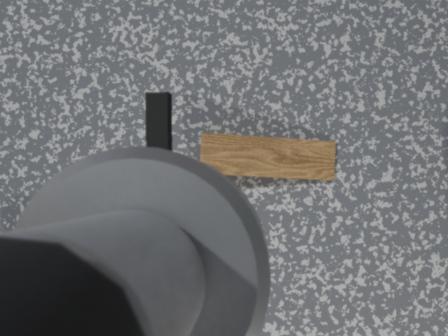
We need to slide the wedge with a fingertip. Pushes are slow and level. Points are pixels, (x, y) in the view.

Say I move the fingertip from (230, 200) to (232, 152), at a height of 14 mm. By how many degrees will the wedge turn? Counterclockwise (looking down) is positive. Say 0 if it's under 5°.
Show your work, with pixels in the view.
In the view, it goes mostly up.
The center of mass is at (252, 156).
The push's line passes left of the center of mass.
Pushing up, left of the center of mass, turns it clockwise.
Answer: -20
